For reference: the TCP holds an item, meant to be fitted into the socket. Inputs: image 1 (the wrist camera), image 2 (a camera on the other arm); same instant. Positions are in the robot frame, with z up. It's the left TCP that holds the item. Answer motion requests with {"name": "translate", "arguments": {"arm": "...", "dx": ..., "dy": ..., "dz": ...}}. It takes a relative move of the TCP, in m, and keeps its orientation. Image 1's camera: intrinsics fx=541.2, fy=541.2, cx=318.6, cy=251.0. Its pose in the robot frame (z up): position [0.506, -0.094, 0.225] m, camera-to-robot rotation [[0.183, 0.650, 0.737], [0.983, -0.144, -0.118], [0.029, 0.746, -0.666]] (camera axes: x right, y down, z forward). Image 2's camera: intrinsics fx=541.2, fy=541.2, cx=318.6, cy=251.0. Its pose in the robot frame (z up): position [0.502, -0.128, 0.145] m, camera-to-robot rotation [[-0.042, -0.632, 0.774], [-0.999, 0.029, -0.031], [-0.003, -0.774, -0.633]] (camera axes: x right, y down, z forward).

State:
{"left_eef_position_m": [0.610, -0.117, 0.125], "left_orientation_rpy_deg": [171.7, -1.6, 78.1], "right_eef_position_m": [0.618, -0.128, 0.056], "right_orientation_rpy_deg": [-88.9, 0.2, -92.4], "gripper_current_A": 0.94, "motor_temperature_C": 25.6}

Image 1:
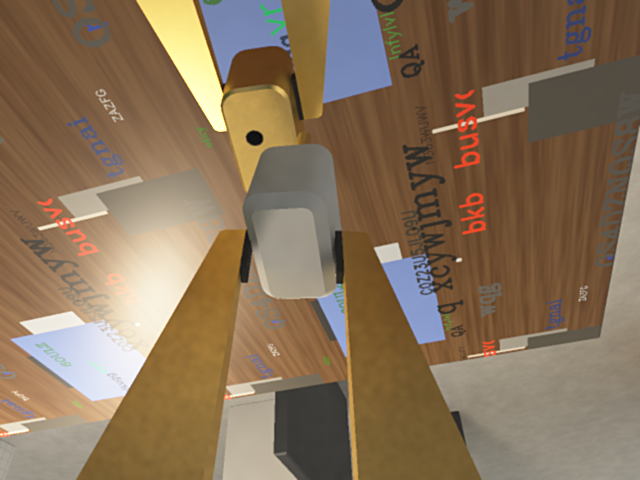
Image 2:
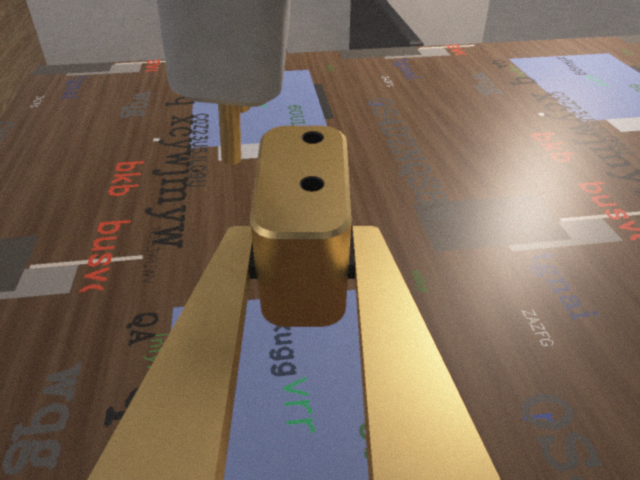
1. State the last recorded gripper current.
0.94 A
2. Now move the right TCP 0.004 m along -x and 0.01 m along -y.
{"name": "translate", "arguments": {"arm": "right", "dx": -0.004, "dy": -0.010, "dz": 0.000}}
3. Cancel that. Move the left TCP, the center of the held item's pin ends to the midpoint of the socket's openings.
{"name": "translate", "arguments": {"arm": "left", "dx": 0.003, "dy": -0.017, "dz": -0.009}}
